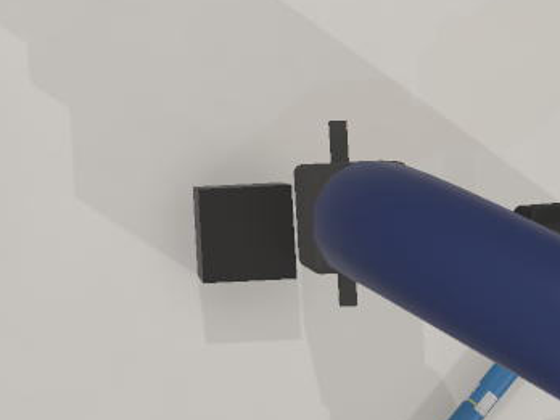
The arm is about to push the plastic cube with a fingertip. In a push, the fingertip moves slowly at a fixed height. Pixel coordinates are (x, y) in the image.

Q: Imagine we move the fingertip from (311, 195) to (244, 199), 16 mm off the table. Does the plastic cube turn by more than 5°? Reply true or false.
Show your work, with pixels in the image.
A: In the image, it goes mostly left.
The center of mass is at (243, 231).
The push's line passes above the center of mass.
Pushing left, above the center of mass, turns it counterclockwise.
Answer: true
